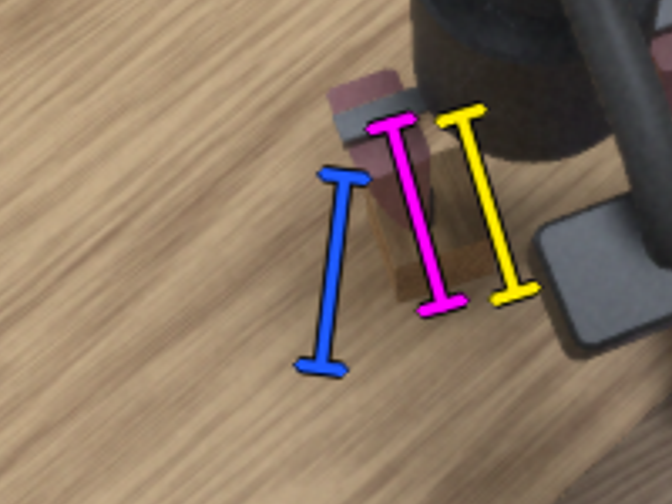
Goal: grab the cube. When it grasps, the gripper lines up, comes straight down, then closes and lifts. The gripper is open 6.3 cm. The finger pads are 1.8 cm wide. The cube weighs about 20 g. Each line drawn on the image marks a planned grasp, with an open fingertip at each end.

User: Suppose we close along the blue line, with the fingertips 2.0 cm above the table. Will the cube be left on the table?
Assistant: Yes
